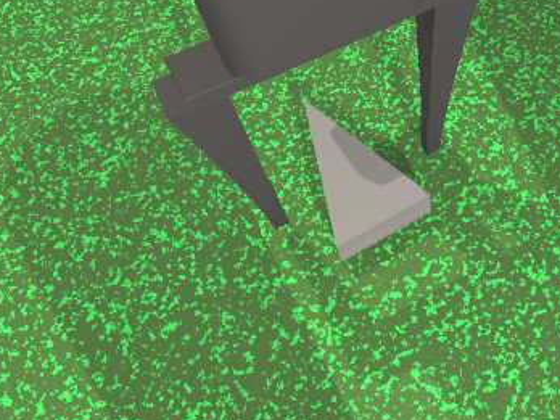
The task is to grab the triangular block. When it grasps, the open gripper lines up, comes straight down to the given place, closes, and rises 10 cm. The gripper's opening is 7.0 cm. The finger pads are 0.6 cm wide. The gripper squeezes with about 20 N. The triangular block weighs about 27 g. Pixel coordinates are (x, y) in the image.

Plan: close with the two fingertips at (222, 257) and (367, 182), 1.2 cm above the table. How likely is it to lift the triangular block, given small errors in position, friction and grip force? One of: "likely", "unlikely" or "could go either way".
unlikely
